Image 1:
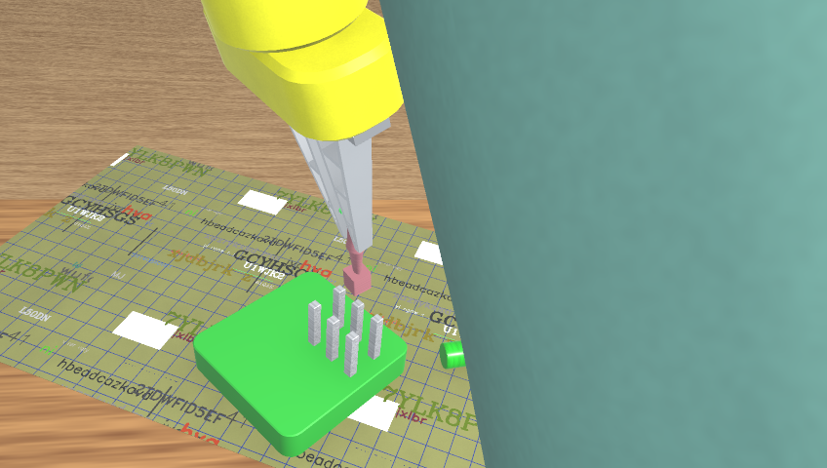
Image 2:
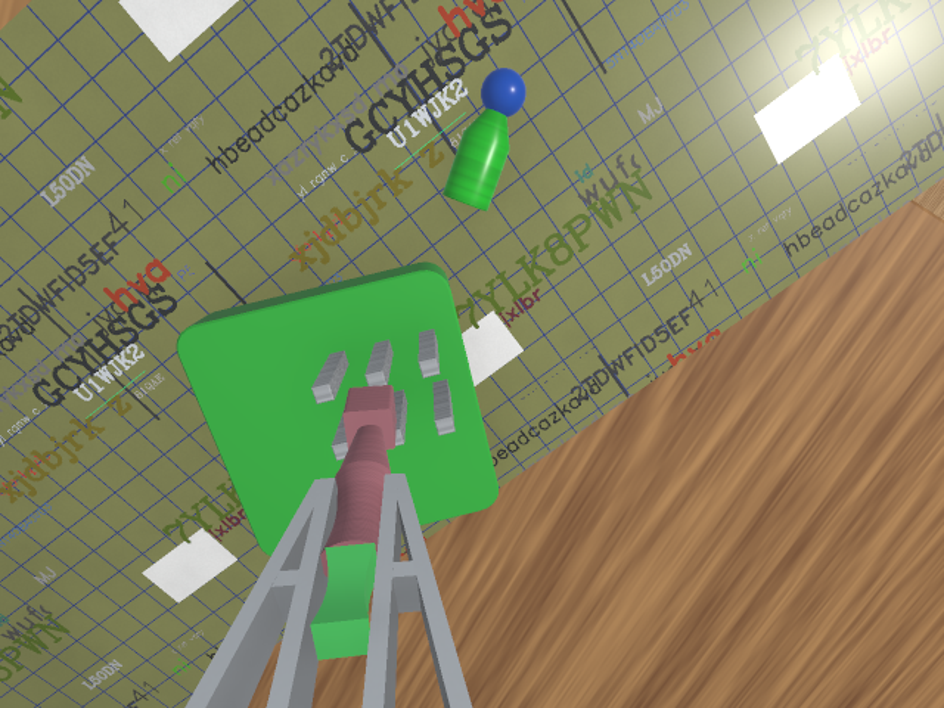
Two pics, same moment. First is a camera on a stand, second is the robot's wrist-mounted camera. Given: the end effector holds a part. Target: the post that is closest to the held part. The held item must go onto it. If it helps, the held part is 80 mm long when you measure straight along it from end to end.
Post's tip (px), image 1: x=357, y=303
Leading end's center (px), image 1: x=357, y=286
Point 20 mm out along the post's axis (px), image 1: x=359, y=281
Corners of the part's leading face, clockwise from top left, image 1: x=343, y=284, x=360, y=275, x=371, y=287, x=354, y=297
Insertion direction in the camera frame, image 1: [-0.10, 0.77, 0.63]
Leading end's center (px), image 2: x=373, y=405
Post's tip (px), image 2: x=376, y=381
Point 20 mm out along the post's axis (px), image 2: x=370, y=405
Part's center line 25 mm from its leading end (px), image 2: x=366, y=452
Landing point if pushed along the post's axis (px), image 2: x=377, y=385
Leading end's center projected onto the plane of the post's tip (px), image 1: x=356, y=304
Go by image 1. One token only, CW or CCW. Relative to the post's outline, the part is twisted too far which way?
CW
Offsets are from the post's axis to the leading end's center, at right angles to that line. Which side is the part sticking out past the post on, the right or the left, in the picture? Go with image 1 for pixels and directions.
left
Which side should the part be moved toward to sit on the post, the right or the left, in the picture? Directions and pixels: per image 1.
right
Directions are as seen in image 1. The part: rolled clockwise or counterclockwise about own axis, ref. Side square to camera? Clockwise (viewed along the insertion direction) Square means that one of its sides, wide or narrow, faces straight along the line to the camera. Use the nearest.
Counterclockwise
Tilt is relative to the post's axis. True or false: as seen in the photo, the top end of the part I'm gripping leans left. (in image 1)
True
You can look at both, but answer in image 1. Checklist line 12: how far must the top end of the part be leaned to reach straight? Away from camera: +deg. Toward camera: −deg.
5°
